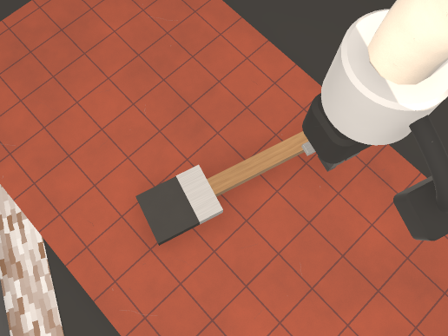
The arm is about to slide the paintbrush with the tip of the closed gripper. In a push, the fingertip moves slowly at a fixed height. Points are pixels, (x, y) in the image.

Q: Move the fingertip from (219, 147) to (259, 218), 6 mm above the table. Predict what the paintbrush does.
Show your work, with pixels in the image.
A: In the image, it goes mostly down.
The center of mass is at (214, 186).
The push's line passes right of the center of mass.
Pushing down, right of the center of mass, turns it clockwise.
Answer: It slides, and turns clockwise by about 40° (seen from above).
